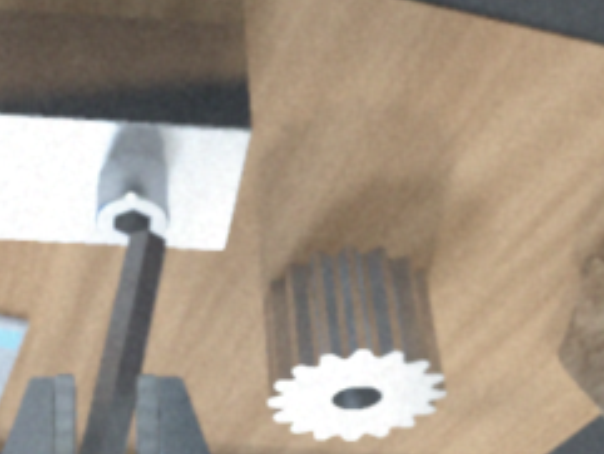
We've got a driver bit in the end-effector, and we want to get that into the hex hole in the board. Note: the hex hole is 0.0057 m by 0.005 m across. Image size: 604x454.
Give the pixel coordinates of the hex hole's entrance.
(132, 223)

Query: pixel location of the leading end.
(148, 241)

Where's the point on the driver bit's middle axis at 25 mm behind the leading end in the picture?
(110, 420)

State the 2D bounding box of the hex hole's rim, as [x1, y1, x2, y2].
[112, 209, 152, 236]

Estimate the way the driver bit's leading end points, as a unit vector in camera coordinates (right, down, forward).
[0.19, -0.84, 0.50]

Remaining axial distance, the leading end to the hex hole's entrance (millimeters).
7.5 mm

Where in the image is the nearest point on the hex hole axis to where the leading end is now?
(131, 269)

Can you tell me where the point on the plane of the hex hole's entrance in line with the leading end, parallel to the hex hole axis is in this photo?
(148, 194)

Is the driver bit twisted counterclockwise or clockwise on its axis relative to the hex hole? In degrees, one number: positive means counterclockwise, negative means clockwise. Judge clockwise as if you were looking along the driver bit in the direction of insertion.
3

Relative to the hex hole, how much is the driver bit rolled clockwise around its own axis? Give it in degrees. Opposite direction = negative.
-3

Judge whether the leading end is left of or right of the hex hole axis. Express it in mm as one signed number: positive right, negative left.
2.1

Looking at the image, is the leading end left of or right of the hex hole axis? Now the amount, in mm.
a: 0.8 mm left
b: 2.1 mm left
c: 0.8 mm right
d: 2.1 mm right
d

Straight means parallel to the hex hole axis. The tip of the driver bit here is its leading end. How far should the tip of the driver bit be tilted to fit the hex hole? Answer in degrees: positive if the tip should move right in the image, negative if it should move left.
-9°

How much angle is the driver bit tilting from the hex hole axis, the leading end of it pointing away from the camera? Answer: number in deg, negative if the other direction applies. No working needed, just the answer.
0

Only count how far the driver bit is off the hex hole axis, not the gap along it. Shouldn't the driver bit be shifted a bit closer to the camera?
No

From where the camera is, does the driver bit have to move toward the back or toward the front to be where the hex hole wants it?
back
